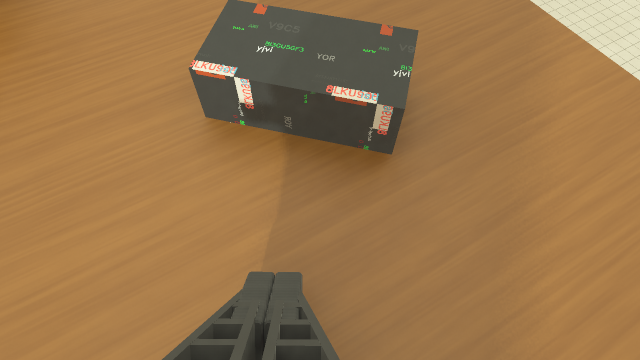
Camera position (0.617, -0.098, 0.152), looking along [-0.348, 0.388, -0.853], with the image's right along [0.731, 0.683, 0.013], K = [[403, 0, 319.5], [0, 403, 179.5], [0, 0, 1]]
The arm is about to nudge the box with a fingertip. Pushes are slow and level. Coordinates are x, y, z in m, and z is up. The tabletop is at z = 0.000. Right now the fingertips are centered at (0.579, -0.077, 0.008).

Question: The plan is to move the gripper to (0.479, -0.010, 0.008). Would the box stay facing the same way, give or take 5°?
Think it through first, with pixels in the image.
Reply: The push goes from (275, 289) to (235, 60).
In the image, it goes mostly up.
The center of mass is at (308, 75). Projected to the push's height, it's at (308, 87).
The push's line passes left of the center of mass.
Pushing up, left of the center of mass, turns it clockwise.
Answer: No.
